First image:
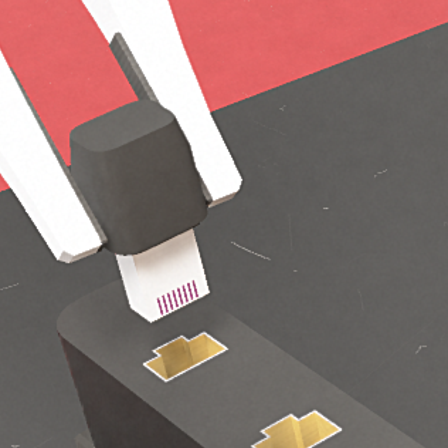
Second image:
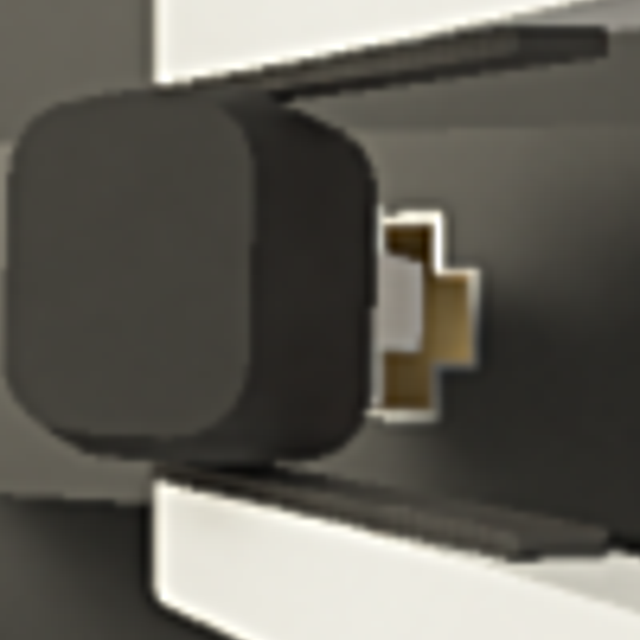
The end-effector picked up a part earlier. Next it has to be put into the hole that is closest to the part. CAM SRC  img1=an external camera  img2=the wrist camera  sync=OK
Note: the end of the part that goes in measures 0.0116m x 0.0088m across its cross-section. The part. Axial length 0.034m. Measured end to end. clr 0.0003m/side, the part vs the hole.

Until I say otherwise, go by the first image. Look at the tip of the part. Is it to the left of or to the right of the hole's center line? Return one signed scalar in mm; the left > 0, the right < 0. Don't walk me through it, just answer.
0.0
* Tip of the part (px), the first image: [170, 301]
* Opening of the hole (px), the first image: [185, 356]
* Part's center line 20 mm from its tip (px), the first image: [142, 199]
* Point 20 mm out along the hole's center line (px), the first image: [159, 259]
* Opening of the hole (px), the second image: [375, 316]
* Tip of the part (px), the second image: [325, 306]
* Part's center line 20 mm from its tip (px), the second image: [218, 284]
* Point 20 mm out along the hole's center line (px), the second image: [283, 298]
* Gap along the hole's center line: 11.6 mm
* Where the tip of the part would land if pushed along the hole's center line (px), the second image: [376, 316]
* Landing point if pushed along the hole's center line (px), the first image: [185, 356]
